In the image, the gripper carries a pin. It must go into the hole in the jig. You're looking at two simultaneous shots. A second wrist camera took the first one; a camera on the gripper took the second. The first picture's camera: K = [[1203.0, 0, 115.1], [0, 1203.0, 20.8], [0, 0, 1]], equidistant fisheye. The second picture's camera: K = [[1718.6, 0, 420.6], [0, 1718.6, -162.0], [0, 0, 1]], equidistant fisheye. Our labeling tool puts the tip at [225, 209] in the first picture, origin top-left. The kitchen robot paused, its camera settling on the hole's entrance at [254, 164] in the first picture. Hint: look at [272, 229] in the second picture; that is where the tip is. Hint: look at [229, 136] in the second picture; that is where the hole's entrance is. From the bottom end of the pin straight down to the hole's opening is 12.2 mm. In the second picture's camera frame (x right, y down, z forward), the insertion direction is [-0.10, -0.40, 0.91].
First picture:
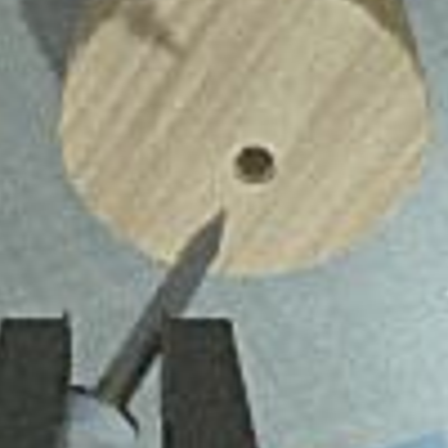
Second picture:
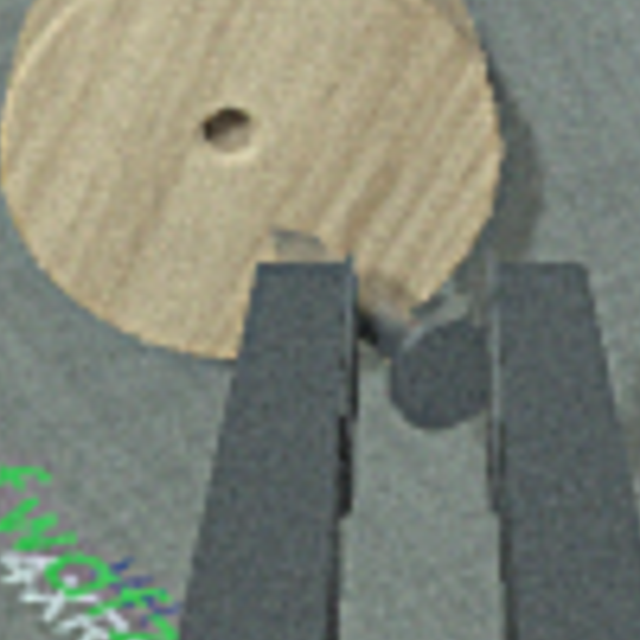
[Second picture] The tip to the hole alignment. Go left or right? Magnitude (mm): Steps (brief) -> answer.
Tip at [272, 229], hole at [229, 136]
Gap along the axis ≈ 12.2 mm
Pushed straight in, it lands at [268, 153]
Its miss has a component of 38.3 px right
Scale that way ≈ 10.7 px/mm
Offset = 38.3 / 10.7 = 3.6 mm
Final answer: Left, 3.6 mm
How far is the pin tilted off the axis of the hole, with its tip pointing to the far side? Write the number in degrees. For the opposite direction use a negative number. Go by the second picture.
14
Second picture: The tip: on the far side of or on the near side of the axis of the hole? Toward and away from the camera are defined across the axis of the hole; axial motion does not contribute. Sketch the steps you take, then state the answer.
The second picture: tip at [272, 229], hole at [229, 136]
The first picture: tip at [225, 209], hole at [254, 164]
Let g be the gap along the axis, d the offset away from the second picture's camera, and s the offset to the right in the second picture
s ≈ 3.6 mm
In the second picture it looks 8.3 mm out along the axis: 0.55 g + 0.84 d - 0.02 s = 8.3
In the first picture it looks 5.4 mm out along the axis: 0.59 g - 0.8 d - 0.07 s = 5.4
Solving: g = 12.2 mm, d = 2.0 mm
Final answer: Far side
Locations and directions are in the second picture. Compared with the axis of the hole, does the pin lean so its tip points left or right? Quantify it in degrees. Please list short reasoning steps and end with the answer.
Tip at [272, 229]
30 mm back along its center line: [436, 368]
If it were straight, that would be at [284, 467]
The difference has a component of 154.5 px right
At about 13.65 px/mm, that's 154.5 / 13.65 = 11.3 mm
Its tail end leans asin(11.3 / 30) = 22° that way, so its tip points left
Final answer: Left, 22 degrees
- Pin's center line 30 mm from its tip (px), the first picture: [104, 407]
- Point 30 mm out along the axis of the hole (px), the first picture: [251, 327]
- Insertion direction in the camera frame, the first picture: [0.10, -0.50, 0.86]
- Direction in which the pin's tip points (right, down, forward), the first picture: [0.47, -0.61, 0.64]
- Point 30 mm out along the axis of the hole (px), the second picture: [232, 343]
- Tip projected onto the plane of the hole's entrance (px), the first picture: [227, 149]
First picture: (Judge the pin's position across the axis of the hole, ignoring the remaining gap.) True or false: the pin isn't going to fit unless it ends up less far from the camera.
False
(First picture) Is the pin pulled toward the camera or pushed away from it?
pulled
